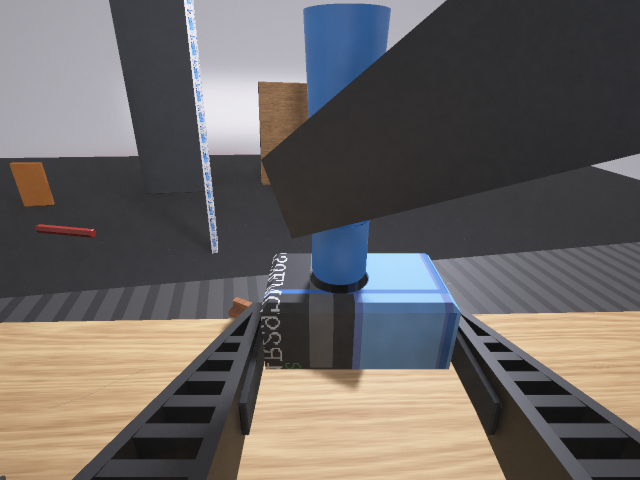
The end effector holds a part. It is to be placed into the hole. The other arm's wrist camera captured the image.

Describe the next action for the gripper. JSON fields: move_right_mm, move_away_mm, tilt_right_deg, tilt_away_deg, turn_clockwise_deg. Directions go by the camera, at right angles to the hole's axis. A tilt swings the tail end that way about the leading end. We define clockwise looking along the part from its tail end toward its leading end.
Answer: {"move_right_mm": 0.1, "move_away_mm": -0.1, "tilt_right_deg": 0, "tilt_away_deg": 0, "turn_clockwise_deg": 0}
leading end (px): (338, 270)
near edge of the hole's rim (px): (338, 292)
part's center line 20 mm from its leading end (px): (341, 183)
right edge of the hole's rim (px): (367, 277)
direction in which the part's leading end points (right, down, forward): [0.00, 0.90, 0.44]
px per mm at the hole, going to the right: 4.5
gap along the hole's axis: 1.4 mm
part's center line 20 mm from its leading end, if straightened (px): (341, 183)
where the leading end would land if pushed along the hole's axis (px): (338, 276)
